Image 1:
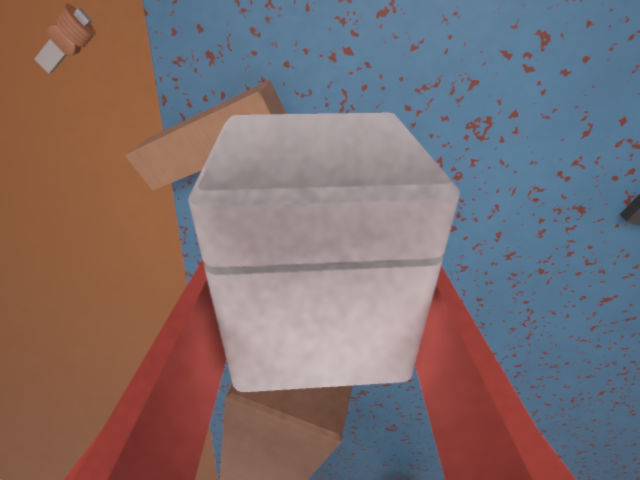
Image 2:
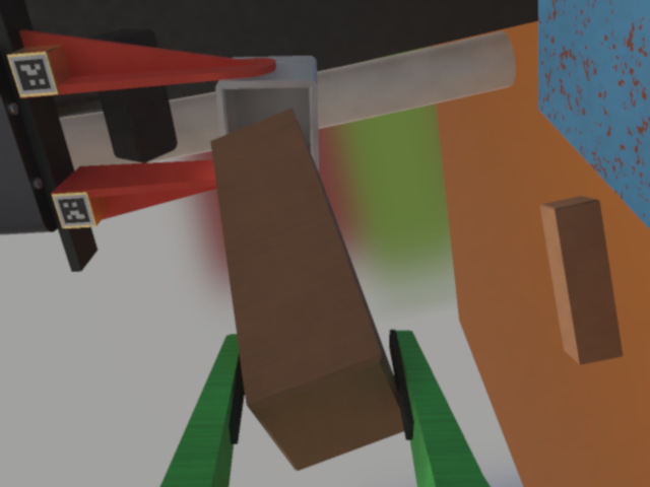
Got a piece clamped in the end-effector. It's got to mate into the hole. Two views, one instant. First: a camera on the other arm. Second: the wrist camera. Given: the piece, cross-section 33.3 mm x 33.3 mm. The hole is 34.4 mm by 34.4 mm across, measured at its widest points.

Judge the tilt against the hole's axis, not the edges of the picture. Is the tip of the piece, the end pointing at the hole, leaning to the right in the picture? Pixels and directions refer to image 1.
Yes

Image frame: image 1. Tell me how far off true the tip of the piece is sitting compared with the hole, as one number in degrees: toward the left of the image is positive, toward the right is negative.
-12°

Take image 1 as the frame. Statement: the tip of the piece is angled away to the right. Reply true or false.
true

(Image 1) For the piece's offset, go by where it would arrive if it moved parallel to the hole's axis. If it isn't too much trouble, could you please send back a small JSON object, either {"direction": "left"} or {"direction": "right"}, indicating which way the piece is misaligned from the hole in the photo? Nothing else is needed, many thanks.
{"direction": "left"}

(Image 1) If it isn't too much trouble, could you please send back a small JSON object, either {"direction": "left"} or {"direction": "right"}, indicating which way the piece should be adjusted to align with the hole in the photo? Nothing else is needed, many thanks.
{"direction": "right"}

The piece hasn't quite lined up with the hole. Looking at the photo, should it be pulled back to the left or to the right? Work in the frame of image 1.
It should be pulled back to the right.

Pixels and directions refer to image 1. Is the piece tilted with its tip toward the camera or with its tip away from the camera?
It's tilted 10° with its tip toward the camera.
